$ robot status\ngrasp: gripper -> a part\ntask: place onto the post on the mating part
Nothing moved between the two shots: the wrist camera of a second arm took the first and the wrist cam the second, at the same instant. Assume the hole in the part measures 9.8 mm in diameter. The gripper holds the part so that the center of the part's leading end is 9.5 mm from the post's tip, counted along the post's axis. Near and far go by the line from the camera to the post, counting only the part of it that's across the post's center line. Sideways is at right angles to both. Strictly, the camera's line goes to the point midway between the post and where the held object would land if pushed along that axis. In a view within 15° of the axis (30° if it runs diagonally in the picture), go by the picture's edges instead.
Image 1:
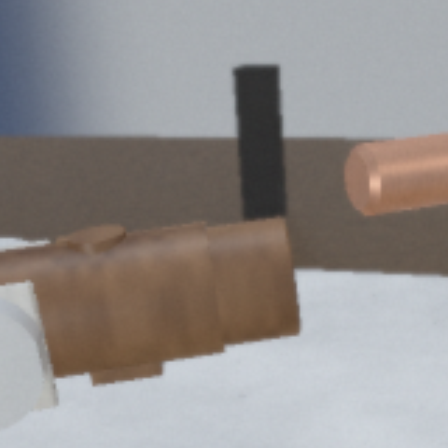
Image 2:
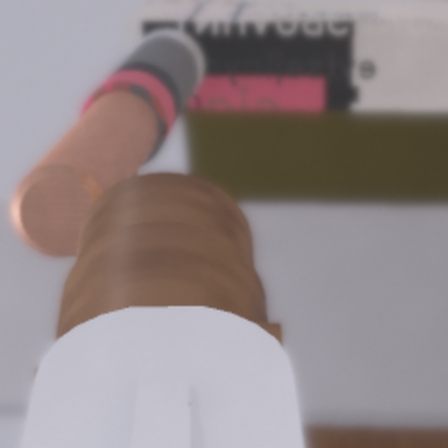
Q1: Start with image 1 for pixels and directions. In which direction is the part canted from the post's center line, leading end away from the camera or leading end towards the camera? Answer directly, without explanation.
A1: Towards
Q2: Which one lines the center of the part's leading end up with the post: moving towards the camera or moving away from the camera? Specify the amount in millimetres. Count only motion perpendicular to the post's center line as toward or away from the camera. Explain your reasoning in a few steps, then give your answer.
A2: Image 1: leading end at (291, 276), post at (357, 181)
Image 2: leading end at (166, 246), post at (57, 214)
Let g be the gap along the axis, d the offset away from image 1's camera, and s the offset downward in image 1
s ≈ 10.5 mm
In image 1 it looks 9.8 mm out along the axis: 0.9 g + 0.44 d - 0.02 s = 9.8
In image 2 it looks 9.1 mm across the axis (right is positive): 0.8 d + 0.6 s = 9.1
Solving: g = 9.4 mm, d = 3.5 mm
Answer: Towards, 3.5 mm
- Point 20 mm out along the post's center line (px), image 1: (207, 202)
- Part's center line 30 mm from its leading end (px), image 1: (54, 311)
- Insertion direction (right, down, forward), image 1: [0.91, -0.18, 0.37]
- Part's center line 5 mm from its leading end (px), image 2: (165, 278)
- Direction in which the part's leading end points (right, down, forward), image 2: [-0.01, -0.59, 0.81]
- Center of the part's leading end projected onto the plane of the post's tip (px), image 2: (176, 221)
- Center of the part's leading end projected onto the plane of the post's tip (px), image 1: (357, 264)
